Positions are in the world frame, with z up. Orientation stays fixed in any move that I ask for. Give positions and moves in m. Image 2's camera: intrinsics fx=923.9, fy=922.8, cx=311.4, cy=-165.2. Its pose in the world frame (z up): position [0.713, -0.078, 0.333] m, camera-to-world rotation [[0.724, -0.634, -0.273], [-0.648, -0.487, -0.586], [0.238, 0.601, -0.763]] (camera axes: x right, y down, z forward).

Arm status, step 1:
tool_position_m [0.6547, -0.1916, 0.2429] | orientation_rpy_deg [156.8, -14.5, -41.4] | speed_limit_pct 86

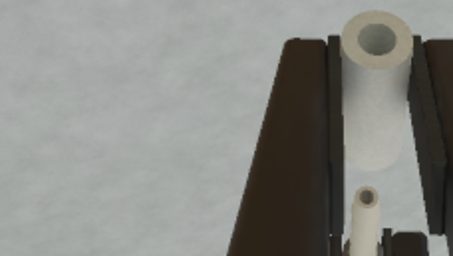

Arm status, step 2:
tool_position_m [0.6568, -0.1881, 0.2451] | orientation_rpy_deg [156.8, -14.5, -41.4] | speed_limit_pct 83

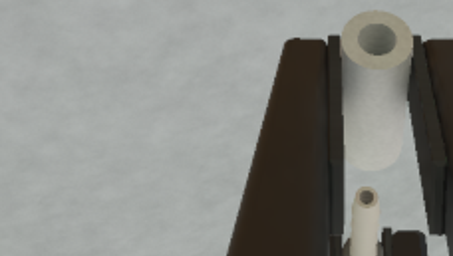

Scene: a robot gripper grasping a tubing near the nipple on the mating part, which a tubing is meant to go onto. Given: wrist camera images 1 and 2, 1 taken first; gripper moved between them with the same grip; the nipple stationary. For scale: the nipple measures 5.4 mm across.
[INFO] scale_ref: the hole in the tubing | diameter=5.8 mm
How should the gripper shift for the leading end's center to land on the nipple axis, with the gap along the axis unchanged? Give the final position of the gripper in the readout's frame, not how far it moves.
[0.6568, -0.1881, 0.2451]
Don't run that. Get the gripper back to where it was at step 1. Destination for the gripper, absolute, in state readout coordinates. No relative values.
[0.6547, -0.1916, 0.2429]
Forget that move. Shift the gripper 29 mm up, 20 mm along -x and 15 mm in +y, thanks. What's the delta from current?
[-0.0200, 0.0150, 0.0290]
